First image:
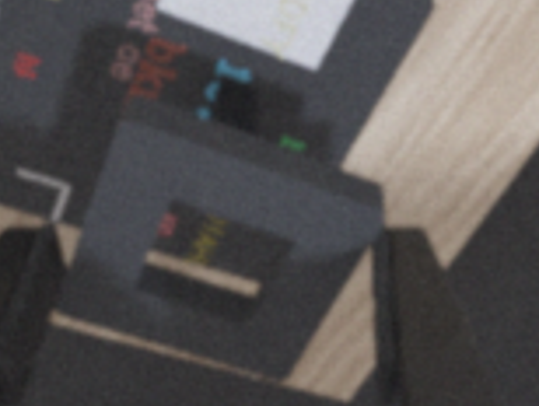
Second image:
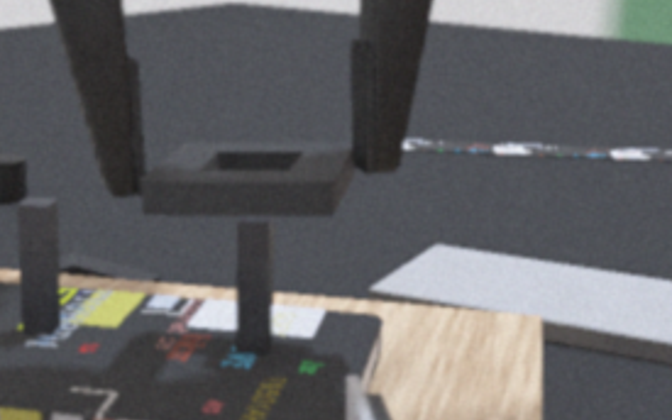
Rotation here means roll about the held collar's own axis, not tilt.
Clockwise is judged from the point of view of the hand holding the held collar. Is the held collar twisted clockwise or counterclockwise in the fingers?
clockwise
